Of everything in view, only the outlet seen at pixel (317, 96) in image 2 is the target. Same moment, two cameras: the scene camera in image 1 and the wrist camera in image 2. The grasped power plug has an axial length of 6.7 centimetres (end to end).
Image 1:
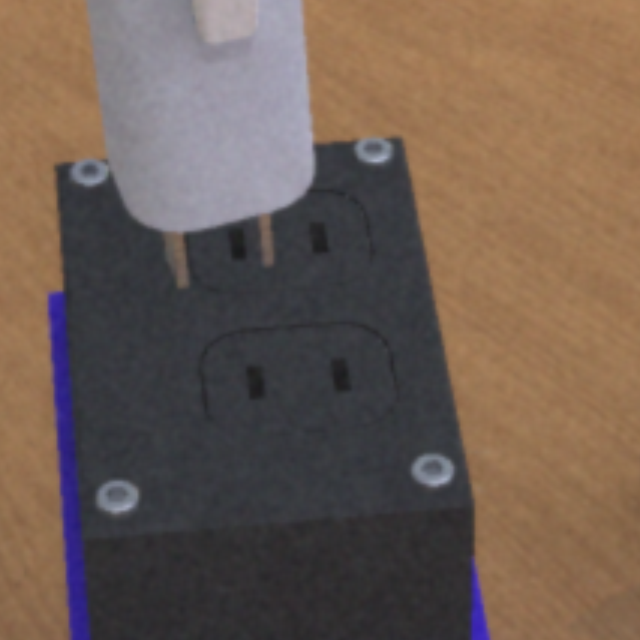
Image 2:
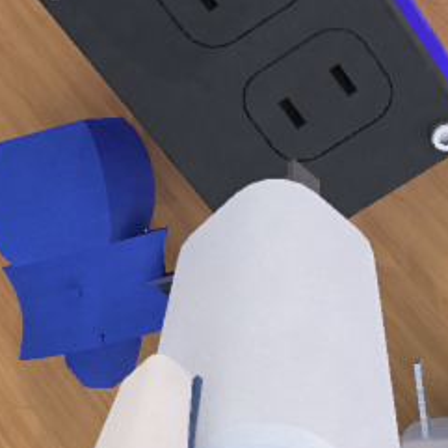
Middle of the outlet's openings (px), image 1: (298, 378)
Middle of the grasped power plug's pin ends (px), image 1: (220, 264)
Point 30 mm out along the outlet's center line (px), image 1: (295, 227)
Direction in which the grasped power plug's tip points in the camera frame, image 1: [0.06, 0.74, 0.67]
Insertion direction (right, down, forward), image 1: [0.01, 0.76, 0.65]
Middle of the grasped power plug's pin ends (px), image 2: (278, 193)
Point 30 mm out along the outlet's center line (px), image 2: (325, 165)
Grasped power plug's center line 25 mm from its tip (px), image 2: (275, 284)
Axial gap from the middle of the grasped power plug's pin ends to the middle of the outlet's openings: 25.7 mm
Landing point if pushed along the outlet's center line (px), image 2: (278, 131)
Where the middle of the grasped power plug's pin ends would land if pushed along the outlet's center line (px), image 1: (225, 392)

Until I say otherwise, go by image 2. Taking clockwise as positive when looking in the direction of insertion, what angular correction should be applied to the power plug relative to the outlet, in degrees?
11°

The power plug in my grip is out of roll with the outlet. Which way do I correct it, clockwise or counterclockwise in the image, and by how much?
Clockwise, by 11°.

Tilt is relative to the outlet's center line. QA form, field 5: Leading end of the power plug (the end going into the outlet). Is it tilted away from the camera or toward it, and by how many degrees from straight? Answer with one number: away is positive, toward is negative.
-3°

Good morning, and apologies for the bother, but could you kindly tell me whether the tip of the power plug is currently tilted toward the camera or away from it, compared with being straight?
Toward

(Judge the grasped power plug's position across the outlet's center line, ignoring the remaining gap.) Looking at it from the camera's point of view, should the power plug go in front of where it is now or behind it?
front

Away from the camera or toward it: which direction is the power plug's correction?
Toward the camera.

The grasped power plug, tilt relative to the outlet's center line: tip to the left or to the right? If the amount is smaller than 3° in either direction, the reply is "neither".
neither

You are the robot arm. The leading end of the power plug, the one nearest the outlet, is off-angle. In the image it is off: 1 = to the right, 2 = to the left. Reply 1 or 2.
1
